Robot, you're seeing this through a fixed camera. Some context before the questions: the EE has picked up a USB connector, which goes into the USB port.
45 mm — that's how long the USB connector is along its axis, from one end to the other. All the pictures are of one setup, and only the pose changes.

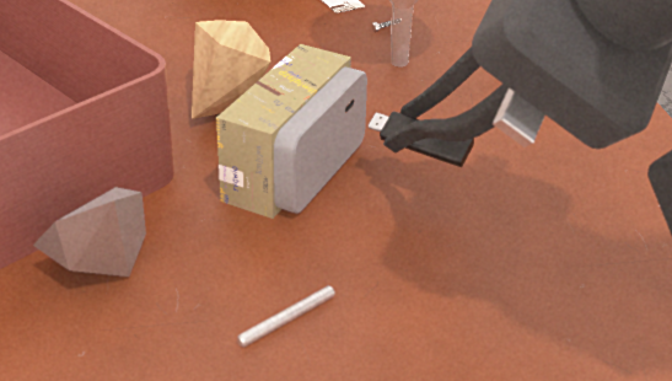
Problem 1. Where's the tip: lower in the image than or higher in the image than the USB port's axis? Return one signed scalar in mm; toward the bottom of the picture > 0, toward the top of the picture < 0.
3.4
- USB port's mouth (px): (349, 105)
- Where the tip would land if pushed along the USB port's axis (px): (344, 112)
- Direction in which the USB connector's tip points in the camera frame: [-0.86, -0.30, 0.40]

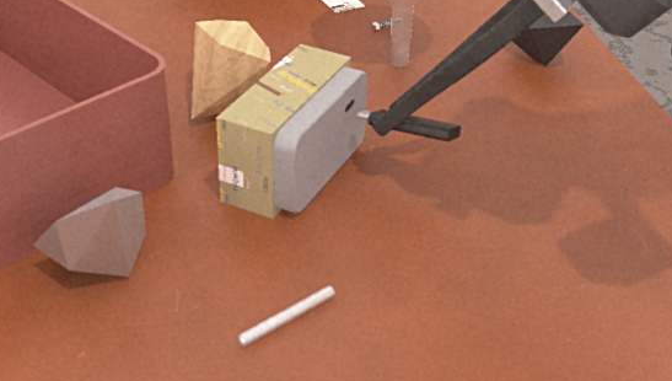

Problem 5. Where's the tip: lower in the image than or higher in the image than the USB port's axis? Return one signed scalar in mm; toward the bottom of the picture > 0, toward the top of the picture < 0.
2.2
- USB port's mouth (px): (349, 105)
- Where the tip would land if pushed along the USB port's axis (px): (349, 110)
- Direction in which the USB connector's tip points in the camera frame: [-0.86, -0.18, 0.48]

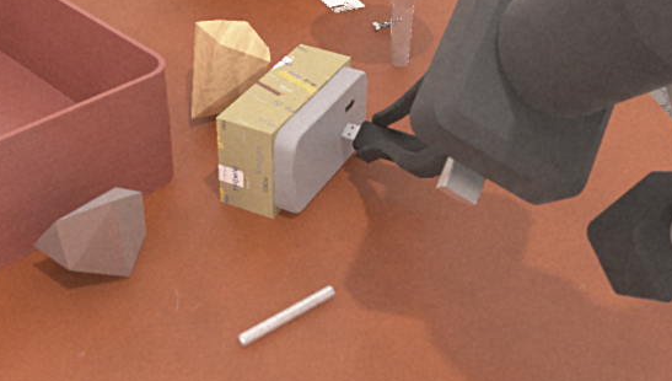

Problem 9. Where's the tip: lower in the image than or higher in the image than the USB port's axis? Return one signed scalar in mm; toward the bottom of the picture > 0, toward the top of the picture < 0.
11.1
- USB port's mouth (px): (349, 105)
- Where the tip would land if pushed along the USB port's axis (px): (344, 130)
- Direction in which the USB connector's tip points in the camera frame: [-0.87, -0.26, 0.41]

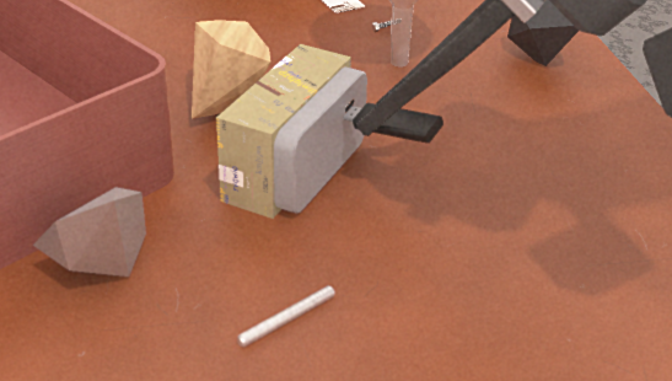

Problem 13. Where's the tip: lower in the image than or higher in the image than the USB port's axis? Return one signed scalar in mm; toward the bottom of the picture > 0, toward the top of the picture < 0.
3.2
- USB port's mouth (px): (349, 105)
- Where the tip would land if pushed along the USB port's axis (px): (345, 112)
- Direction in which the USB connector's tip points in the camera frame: [-0.78, -0.15, 0.61]

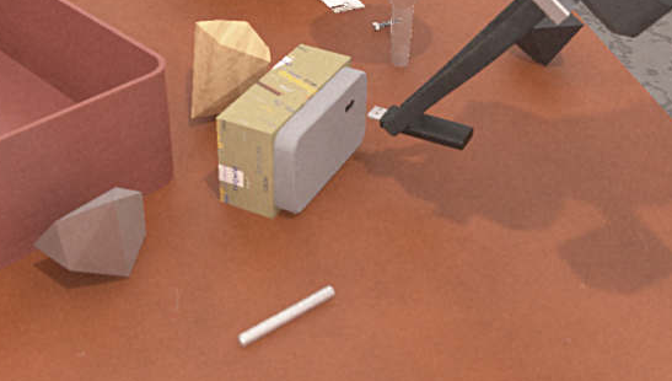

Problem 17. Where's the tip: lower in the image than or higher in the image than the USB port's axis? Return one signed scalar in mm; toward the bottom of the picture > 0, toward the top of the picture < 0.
0.0
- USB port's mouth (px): (349, 105)
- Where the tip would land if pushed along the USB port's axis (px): (349, 105)
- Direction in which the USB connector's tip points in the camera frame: [-0.88, -0.25, 0.39]

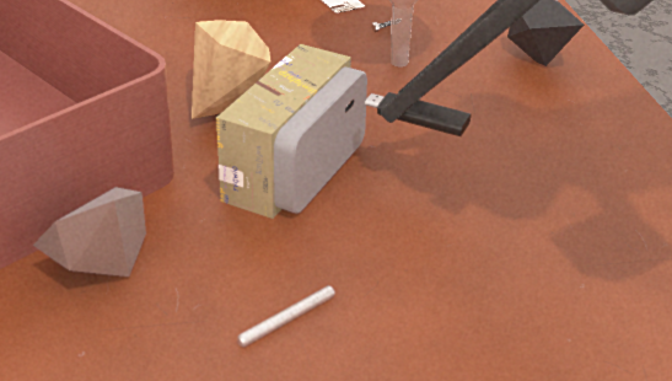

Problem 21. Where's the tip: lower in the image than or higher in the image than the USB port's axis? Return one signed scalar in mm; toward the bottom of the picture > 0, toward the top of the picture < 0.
-5.0
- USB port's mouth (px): (349, 105)
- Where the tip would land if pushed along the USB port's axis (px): (351, 94)
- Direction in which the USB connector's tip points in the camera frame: [-0.91, -0.25, 0.34]

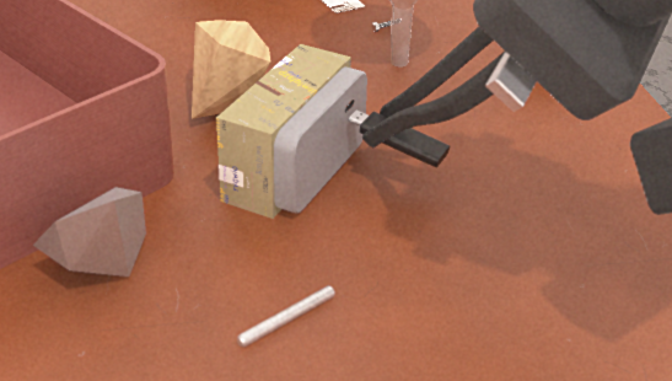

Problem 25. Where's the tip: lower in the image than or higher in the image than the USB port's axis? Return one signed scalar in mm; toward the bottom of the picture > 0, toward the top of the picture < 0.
3.7
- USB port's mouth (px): (349, 105)
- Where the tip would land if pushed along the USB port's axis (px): (349, 114)
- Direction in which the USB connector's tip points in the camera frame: [-0.86, -0.40, 0.31]

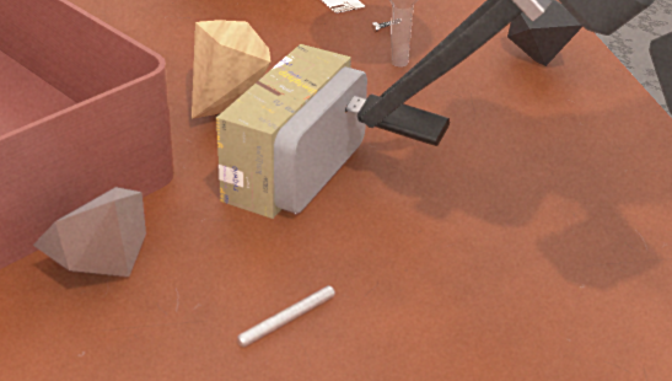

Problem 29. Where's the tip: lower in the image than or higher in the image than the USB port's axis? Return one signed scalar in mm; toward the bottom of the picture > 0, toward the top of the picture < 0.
-1.3
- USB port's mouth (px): (349, 105)
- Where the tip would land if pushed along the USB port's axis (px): (349, 102)
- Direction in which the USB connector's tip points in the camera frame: [-0.86, -0.28, 0.43]
